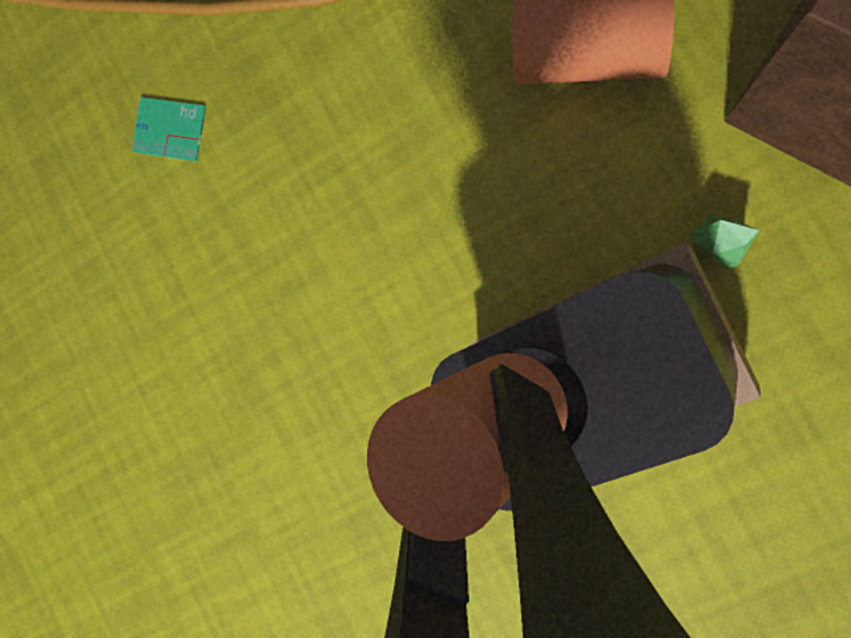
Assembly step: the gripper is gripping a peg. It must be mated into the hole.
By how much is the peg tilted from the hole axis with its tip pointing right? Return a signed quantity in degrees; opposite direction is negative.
-1

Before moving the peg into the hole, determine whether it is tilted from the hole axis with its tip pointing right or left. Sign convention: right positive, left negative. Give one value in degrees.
-1

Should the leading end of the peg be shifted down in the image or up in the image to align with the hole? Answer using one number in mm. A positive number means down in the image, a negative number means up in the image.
1.5

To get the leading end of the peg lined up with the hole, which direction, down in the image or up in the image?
Down

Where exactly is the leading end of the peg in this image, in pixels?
(512, 407)

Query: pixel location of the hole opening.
(531, 403)

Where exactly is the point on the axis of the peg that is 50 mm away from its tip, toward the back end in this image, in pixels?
(438, 463)

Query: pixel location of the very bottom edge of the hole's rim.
(530, 457)

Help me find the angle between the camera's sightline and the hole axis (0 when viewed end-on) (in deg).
22 deg

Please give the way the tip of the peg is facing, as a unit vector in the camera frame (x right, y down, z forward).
[0.42, -0.11, 0.90]

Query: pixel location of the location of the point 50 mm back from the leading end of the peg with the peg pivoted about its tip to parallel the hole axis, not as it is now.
(432, 465)

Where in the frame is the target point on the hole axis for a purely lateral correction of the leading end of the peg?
(518, 413)

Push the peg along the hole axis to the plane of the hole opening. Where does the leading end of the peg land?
(525, 398)
